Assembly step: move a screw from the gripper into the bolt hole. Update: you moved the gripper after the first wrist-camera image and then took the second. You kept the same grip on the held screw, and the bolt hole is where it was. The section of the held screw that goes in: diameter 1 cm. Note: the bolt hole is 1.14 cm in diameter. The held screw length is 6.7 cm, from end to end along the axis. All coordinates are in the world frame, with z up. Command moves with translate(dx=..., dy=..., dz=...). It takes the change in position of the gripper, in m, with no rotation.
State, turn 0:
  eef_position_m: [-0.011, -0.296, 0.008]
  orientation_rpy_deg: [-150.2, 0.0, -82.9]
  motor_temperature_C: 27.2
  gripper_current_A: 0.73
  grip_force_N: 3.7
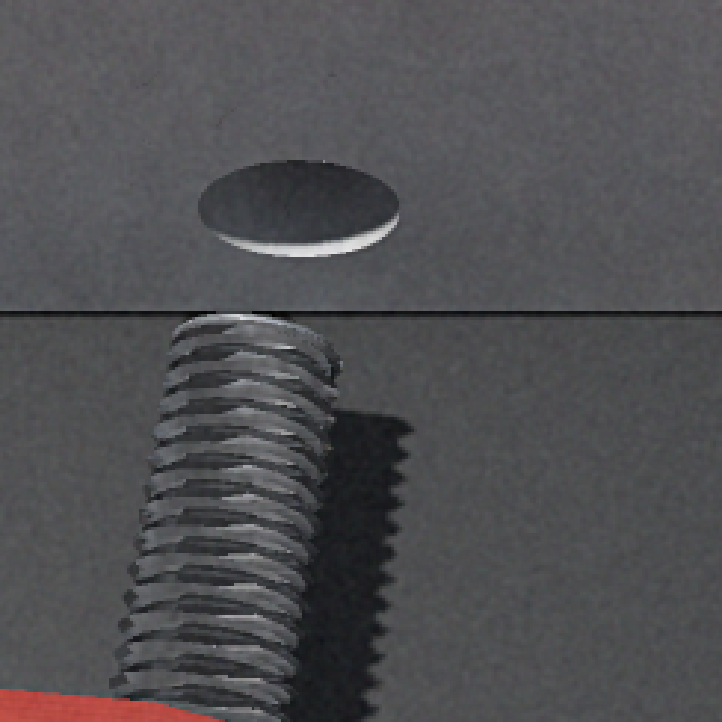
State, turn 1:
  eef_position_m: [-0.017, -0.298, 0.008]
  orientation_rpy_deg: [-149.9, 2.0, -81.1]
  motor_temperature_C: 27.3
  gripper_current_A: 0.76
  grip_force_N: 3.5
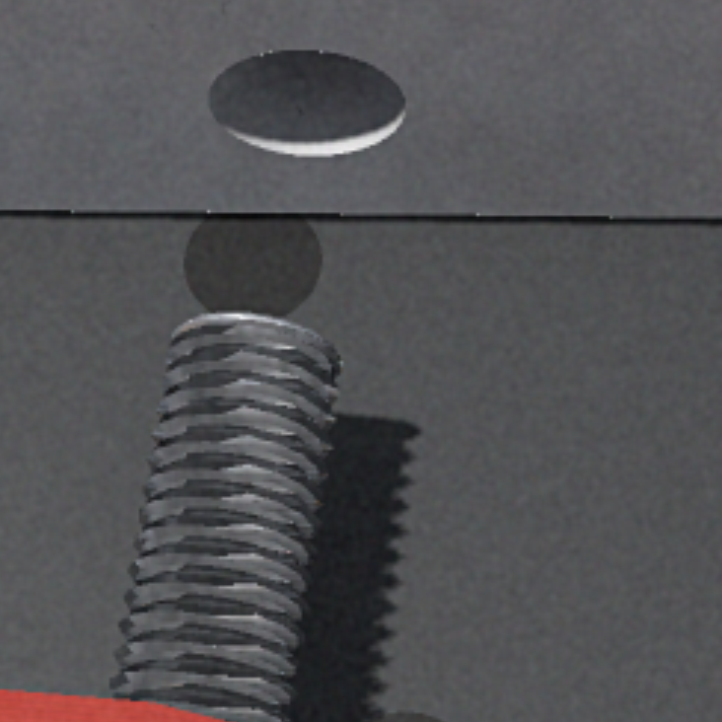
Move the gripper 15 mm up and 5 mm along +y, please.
translate(dx=0.000, dy=0.005, dz=0.015)
